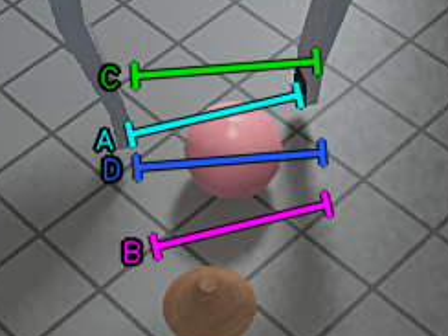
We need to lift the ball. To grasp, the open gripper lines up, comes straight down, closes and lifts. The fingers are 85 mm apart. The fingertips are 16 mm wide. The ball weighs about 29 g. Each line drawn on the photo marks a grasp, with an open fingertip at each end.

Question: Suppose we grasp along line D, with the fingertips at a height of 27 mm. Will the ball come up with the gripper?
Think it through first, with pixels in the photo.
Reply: Open fingertips: [136, 167] and [322, 152]
Way in: clear.
The fingers overlap it by 19 mm from their tips.
Width at the pads: 43 mm
Once gripped, the pads press on it about 10° from head-on.
Weight: about 29 g
Center of mass: [233, 150], 9 mm horizontally from the middle of where it's gripped
The pads can hold that.
Answer: Yes
